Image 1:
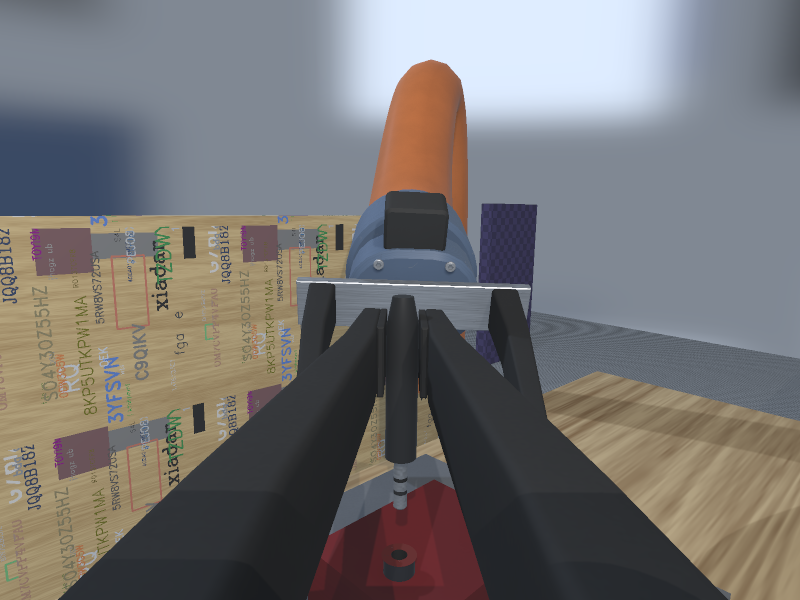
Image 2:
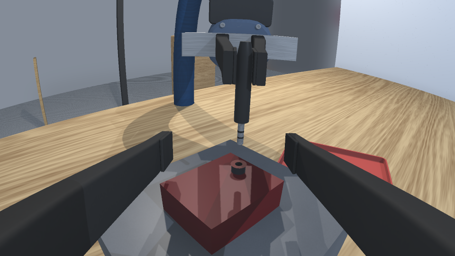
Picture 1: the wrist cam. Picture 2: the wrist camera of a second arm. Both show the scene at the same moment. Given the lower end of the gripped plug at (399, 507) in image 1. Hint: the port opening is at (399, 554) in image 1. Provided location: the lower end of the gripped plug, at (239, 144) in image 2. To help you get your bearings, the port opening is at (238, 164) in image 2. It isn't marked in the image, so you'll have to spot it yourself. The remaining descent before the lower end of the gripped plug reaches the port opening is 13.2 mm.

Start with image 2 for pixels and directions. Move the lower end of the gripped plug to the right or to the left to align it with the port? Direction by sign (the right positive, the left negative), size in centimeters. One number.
0.00
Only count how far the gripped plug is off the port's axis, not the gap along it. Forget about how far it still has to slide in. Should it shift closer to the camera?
No
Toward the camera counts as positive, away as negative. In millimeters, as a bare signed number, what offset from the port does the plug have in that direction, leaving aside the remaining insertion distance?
0.6
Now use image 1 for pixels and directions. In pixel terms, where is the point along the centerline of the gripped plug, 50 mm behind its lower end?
(402, 317)
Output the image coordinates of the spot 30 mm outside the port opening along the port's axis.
(400, 447)
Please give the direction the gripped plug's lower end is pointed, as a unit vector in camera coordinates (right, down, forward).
[-0.01, 0.99, 0.17]
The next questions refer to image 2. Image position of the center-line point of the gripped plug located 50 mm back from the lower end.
(245, 51)
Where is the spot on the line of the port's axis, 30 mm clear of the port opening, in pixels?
(241, 115)
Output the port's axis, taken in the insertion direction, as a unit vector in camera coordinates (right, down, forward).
[-0.03, 0.91, 0.40]
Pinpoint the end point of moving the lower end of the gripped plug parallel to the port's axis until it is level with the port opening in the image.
(238, 164)
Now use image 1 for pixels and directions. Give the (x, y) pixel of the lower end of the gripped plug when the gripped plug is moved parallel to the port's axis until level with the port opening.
(399, 553)
